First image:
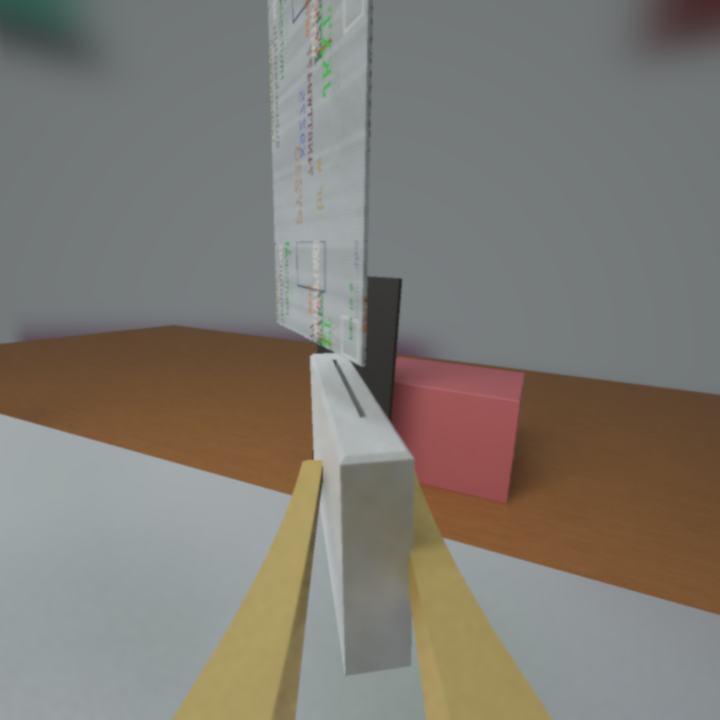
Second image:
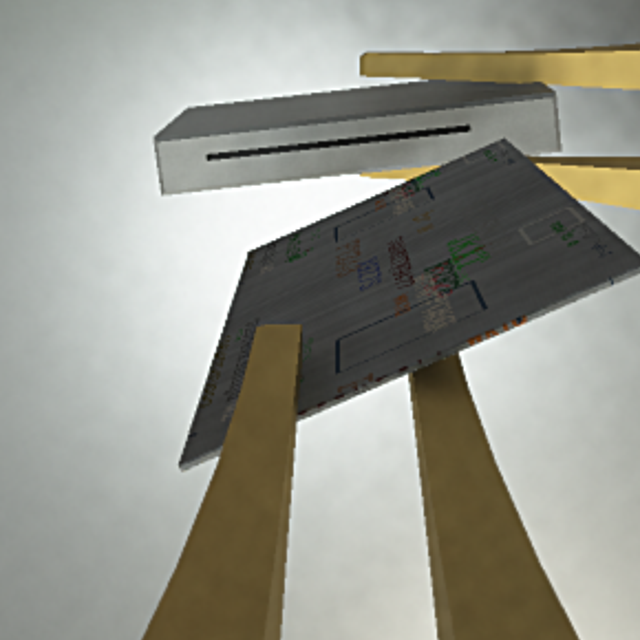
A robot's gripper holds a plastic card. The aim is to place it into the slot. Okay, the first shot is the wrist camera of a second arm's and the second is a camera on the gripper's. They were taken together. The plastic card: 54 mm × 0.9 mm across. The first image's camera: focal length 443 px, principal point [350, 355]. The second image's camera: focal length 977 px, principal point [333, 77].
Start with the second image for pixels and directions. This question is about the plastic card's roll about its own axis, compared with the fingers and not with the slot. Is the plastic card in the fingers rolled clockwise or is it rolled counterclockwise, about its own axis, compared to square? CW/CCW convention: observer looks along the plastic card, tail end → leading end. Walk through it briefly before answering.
Across its leading end, its midline runs from [255, 249] to [498, 142]
Square in the fingers, that would run from [243, 199] to [509, 194]
So it's rolled about 23° counterclockwise
=> Counterclockwise
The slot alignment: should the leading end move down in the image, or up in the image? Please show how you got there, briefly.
Leading end at [376, 196], slot at [338, 142]
Gap along the axis ≈ 12.9 mm
Pushed straight in, it lands at [375, 181]
Its miss has a component of 38.6 px down in the image
Scale that way ≈ 4.78 px/mm
Offset = 38.6 / 4.78 = 8.1 mm
=> Up
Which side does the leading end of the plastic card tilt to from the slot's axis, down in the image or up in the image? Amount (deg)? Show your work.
Leading end at [376, 196]
50 mm back along its center line: [392, 270]
If it were straight, that would be at [383, 280]
The difference has a component of 9.7 px up in the image
At about 6.83 px/mm, that's 9.7 / 6.83 = 1.4 mm
Its tail end leans asin(1.4 / 50) = 2° that way, so its leading end points down in the image
=> Down, 2 degrees
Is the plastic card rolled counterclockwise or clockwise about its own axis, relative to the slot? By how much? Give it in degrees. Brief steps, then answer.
Across its leading end, its midline runs from [255, 249] to [498, 142]
Matched to the slot, that would run from [244, 211] to [508, 181]
So it's rolled about 17° counterclockwise
=> Counterclockwise, 17 degrees
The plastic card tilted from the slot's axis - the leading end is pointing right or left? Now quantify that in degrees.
Left, 1 degree
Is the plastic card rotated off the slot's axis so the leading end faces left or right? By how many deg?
Left, 1 degree
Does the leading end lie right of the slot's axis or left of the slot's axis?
Right
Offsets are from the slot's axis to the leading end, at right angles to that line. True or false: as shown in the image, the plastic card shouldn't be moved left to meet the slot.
False
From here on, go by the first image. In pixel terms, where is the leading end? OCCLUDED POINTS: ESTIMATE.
[311, 339]
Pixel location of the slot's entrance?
[345, 381]
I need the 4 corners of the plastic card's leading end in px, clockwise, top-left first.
[278, 323], [281, 323], [362, 364], [357, 365]
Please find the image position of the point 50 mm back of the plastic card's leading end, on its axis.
[309, 110]
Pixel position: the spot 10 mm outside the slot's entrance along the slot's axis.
[344, 344]
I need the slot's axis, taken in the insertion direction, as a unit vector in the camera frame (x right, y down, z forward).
[0.02, 0.98, 0.21]
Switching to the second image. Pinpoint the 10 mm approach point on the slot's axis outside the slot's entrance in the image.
[337, 152]
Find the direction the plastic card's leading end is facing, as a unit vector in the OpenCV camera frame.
[0.00, -0.09, 1.00]
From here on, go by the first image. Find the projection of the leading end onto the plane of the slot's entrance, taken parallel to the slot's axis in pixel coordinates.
[313, 391]
